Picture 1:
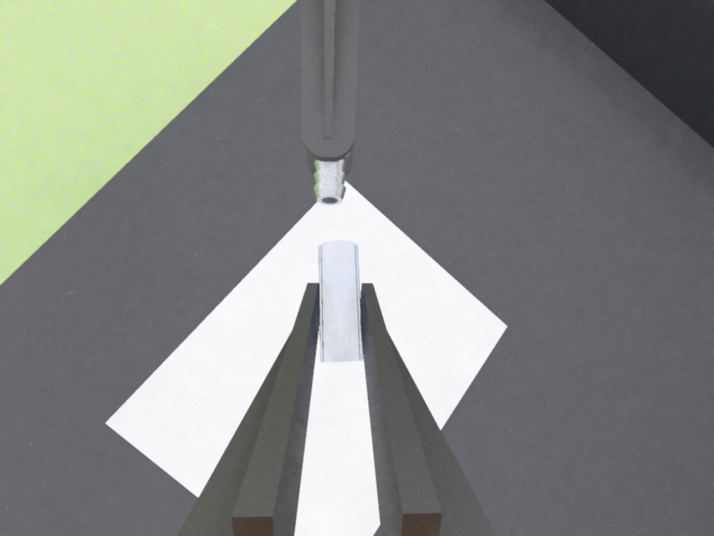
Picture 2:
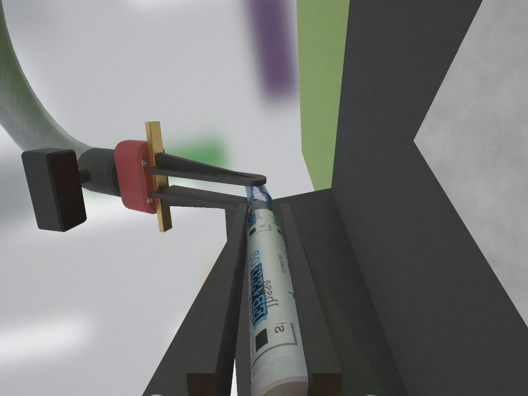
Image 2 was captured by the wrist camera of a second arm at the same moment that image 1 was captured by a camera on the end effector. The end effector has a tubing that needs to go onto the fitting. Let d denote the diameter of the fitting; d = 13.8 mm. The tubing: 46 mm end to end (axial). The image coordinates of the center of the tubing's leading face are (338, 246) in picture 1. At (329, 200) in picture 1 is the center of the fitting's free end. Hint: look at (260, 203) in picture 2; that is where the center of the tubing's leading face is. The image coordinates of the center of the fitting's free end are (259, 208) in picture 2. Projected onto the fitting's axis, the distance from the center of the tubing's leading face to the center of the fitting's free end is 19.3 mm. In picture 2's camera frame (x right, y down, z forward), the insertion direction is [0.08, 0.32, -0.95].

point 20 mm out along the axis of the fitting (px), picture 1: (329, 246)
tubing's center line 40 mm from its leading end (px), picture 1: (341, 345)
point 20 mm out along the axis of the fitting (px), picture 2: (257, 197)
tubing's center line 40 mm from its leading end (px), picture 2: (255, 188)
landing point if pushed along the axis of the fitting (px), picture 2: (262, 213)
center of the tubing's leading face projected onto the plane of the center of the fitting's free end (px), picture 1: (338, 202)
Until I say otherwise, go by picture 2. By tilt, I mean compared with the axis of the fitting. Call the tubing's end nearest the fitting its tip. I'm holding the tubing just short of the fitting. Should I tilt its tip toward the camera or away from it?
Away from the camera.
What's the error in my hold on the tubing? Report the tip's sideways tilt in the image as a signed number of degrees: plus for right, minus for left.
3°
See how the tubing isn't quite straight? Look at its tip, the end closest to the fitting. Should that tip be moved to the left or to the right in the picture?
Left
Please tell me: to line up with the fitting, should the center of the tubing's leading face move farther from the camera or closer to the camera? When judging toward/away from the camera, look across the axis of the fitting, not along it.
closer
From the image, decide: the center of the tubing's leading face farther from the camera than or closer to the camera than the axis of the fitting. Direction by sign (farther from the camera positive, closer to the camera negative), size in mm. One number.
4
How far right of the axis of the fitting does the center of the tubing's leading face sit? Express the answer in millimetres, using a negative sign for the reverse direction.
1
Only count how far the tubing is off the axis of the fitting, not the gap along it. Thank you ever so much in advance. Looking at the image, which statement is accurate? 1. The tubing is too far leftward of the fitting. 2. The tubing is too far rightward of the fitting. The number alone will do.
2
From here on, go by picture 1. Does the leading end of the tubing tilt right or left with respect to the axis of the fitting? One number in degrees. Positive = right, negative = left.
-2
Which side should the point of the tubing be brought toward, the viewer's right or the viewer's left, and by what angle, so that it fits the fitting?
The viewer's right, 2°
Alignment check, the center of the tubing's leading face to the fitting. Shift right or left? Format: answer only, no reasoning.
left
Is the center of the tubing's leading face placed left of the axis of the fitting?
no
